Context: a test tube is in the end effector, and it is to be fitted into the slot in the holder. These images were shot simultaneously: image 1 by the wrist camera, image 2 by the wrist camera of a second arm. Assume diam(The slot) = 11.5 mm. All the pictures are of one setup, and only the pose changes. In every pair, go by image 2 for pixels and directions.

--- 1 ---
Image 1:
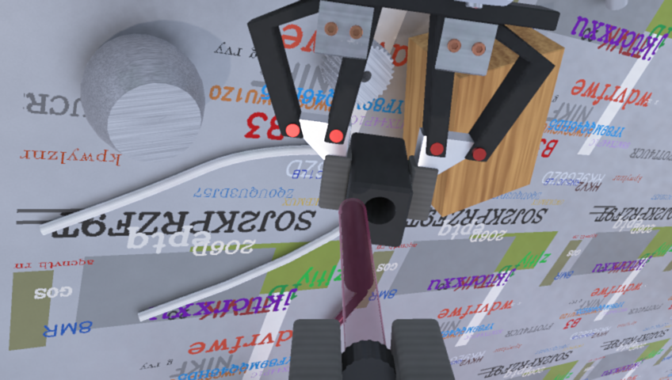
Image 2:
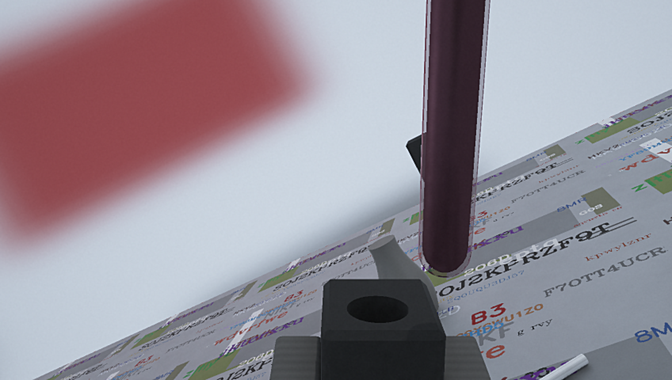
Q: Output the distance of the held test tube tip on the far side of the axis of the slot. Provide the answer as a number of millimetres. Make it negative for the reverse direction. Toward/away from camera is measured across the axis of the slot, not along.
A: -5.3

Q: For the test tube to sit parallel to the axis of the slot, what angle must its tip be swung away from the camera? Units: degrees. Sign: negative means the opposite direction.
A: -9

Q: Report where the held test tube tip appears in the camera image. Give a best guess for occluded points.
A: (443, 273)

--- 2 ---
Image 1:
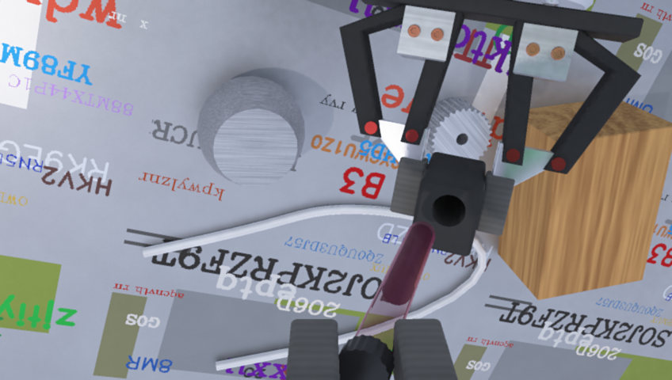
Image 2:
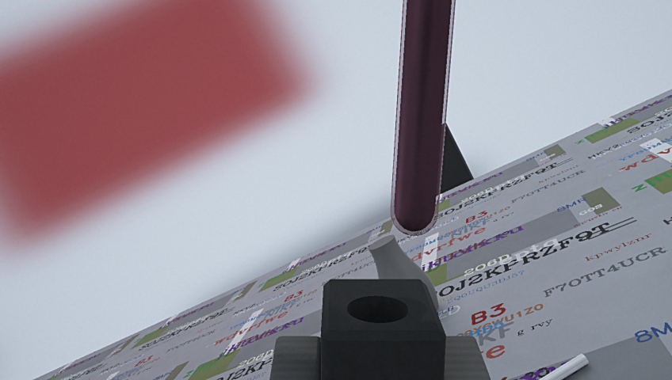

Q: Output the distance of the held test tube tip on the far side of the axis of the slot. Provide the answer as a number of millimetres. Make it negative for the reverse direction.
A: 4.5

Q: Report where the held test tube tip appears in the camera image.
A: (412, 234)

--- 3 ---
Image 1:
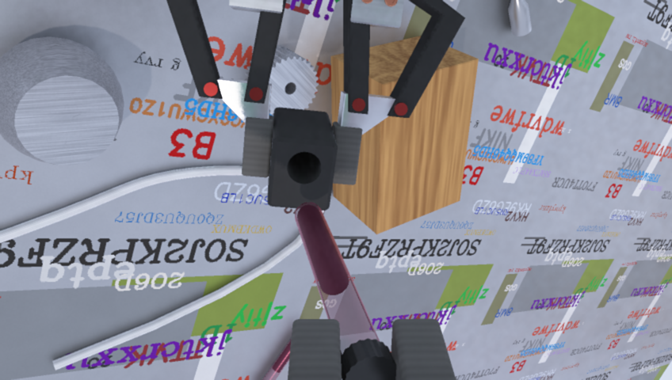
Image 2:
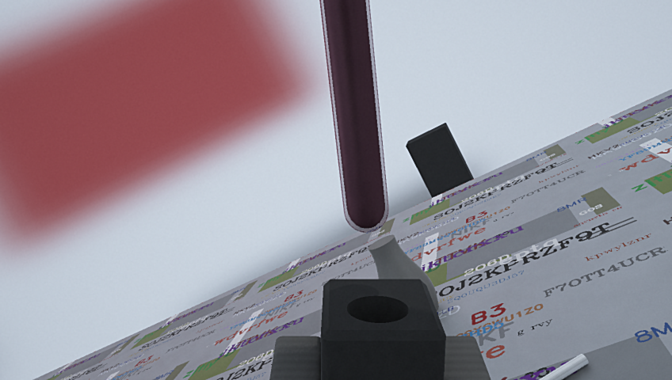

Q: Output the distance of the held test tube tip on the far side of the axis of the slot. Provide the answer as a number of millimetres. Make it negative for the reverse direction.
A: 9.9

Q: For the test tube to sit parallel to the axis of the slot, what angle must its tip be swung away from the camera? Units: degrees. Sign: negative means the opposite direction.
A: -2

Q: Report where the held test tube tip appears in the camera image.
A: (368, 231)

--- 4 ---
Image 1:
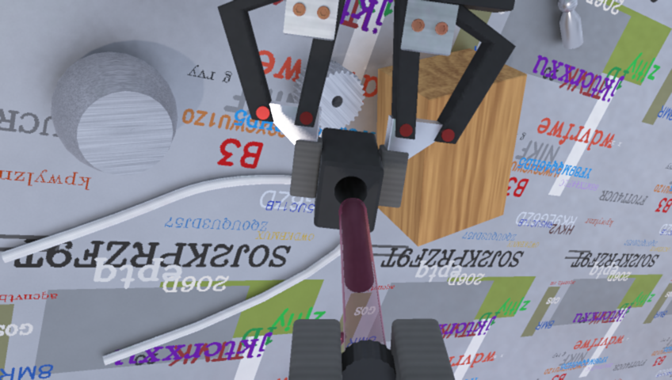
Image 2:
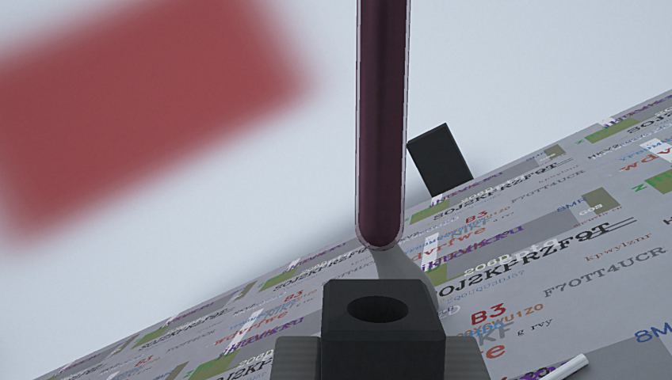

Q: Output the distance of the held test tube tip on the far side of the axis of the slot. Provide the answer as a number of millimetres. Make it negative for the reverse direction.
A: 0.0

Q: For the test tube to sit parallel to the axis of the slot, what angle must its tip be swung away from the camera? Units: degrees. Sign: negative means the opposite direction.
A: 0

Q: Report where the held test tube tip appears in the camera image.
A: (378, 249)

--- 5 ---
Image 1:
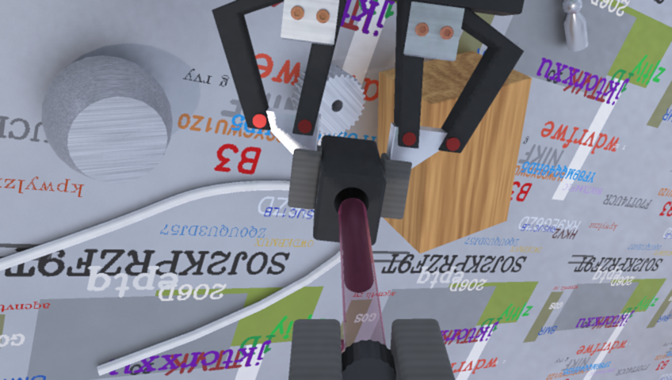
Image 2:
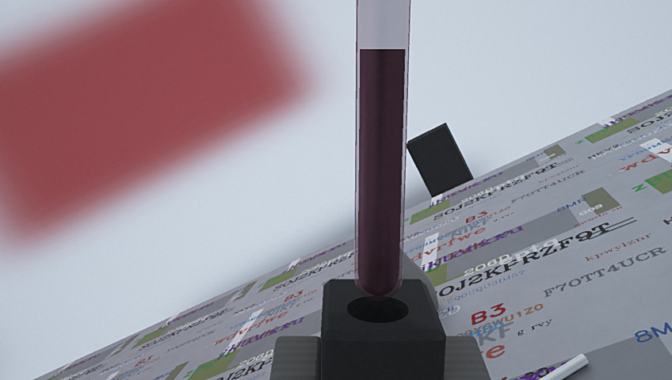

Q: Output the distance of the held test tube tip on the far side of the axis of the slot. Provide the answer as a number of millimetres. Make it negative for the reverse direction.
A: 0.0

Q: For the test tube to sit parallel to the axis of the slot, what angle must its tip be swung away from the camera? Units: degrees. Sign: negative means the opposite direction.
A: 0

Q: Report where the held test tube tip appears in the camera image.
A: (377, 298)
